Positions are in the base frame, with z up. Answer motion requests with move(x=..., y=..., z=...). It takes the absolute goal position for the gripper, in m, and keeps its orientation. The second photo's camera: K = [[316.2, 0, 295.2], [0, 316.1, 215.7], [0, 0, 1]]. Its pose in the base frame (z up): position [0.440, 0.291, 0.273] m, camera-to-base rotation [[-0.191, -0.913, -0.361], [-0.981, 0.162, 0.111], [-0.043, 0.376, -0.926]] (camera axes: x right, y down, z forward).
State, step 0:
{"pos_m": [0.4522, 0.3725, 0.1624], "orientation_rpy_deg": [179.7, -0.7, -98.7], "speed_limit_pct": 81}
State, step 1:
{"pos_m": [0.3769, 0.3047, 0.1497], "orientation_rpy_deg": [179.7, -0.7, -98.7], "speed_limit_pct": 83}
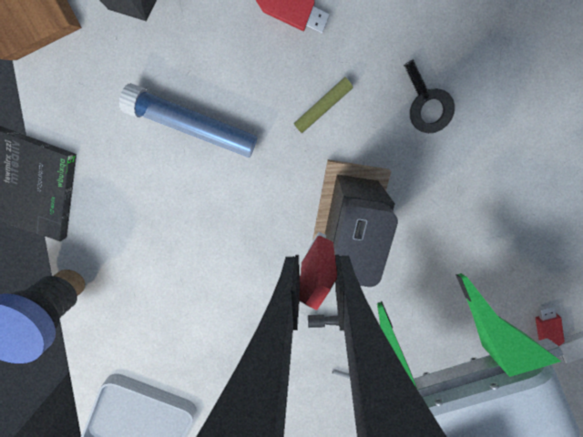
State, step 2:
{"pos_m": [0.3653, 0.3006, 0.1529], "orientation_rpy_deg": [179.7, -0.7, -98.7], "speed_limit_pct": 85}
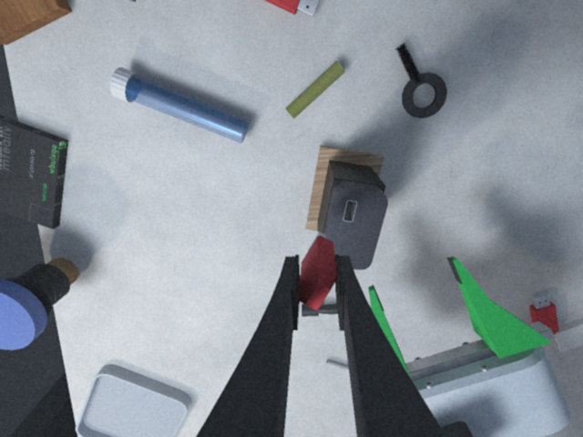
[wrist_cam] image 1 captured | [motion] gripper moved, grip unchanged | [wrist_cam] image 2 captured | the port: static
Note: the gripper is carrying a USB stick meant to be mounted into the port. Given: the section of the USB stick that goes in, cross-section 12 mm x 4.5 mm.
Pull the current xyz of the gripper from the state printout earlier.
[0.3653, 0.3006, 0.1529]

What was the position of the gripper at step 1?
[0.3769, 0.3047, 0.1497]

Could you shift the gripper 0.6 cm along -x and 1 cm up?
move(x=0.3593, y=0.3006, z=0.1629)
